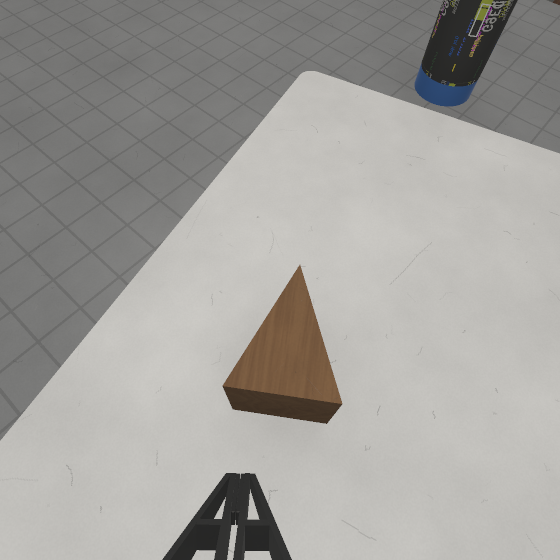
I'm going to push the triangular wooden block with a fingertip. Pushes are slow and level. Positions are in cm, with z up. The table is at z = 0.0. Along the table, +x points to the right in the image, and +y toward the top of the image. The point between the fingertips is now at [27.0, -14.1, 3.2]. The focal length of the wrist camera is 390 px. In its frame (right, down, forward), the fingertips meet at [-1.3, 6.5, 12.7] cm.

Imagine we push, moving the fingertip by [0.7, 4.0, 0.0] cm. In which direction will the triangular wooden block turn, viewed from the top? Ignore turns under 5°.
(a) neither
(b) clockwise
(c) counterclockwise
b
